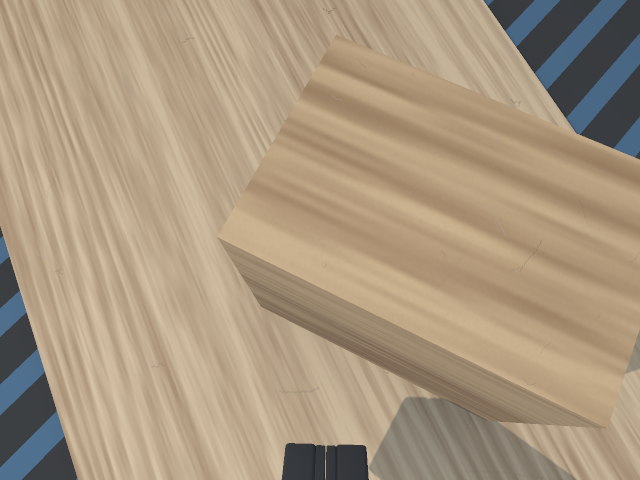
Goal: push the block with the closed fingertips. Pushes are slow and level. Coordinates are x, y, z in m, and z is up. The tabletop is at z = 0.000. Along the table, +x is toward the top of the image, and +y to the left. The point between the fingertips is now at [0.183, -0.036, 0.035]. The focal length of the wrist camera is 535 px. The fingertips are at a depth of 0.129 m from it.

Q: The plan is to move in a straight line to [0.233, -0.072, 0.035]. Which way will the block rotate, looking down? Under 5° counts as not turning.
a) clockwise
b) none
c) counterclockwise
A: c

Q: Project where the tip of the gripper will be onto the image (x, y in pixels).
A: [458, 276]
